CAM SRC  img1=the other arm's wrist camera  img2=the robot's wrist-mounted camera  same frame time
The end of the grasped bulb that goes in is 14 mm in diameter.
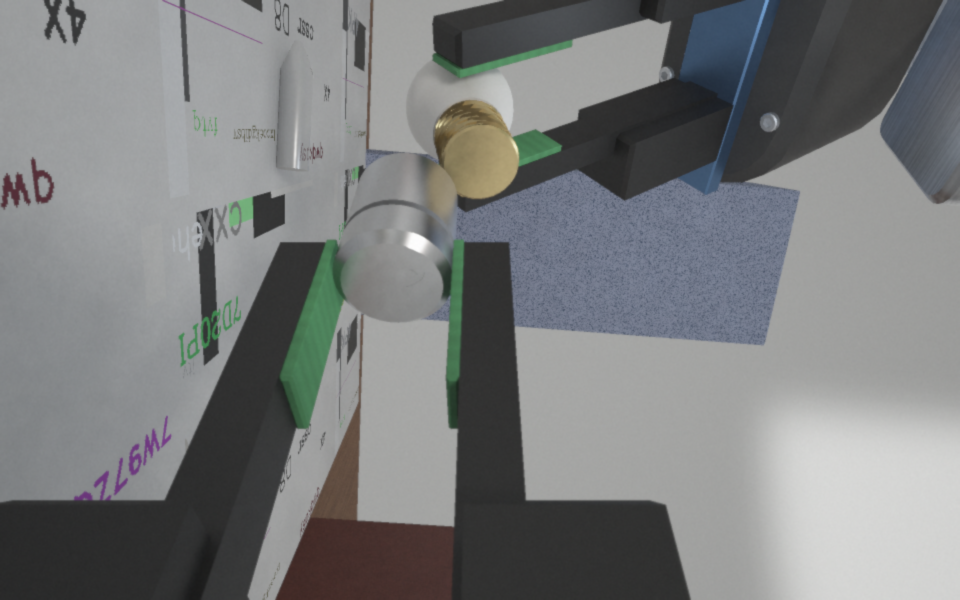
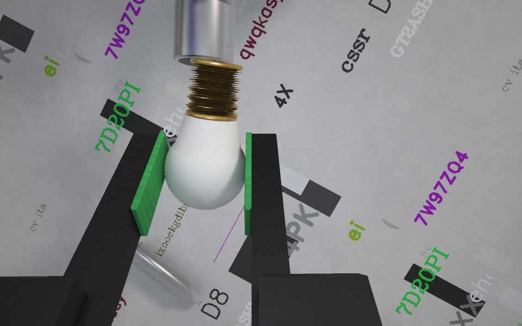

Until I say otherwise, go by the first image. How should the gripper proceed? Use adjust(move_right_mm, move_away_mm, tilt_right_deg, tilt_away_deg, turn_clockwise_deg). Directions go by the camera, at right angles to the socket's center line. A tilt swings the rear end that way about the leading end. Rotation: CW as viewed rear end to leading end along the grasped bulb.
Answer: adjust(-12.0, 7.0, 8, -6, 0)
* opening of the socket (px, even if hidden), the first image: (407, 197)
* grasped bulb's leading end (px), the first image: (480, 164)
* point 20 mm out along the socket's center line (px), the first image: (417, 145)
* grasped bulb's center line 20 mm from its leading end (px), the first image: (465, 123)
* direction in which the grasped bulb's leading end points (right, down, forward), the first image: [0.15, 0.59, -0.80]
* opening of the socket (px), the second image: (203, 63)
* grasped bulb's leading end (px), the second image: (217, 62)
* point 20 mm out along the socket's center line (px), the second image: (201, 131)
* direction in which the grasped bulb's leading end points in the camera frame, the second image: [0.14, -0.96, -0.26]
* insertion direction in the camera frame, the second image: [0.06, -0.99, -0.11]
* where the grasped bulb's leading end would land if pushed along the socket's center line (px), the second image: (217, 54)
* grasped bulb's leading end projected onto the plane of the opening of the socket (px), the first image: (480, 169)
